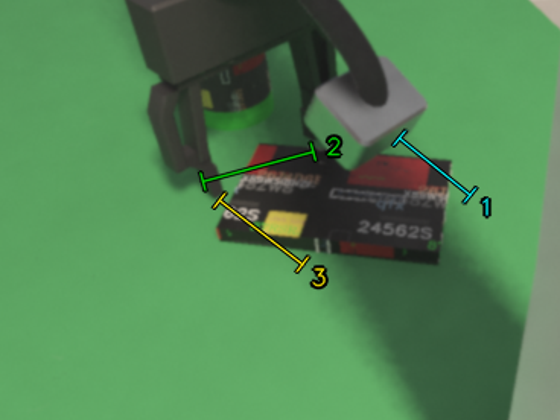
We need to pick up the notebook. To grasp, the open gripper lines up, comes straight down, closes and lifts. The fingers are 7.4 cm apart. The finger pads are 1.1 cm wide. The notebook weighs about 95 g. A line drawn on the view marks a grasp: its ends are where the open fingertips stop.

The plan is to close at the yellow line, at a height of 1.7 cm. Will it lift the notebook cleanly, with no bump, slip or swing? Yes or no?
No
